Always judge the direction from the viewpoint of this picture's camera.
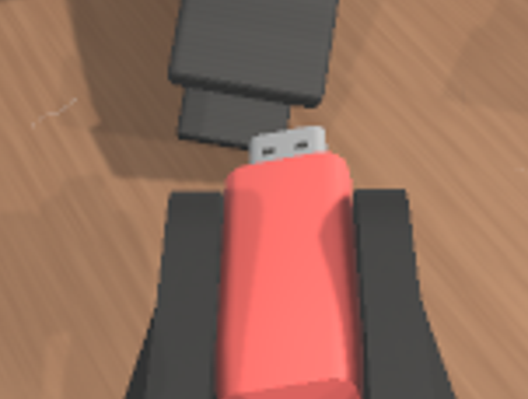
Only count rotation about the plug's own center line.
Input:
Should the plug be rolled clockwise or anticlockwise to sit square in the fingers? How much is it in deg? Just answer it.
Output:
12 deg clockwise
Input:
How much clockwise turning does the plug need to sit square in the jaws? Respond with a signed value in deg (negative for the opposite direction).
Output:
12
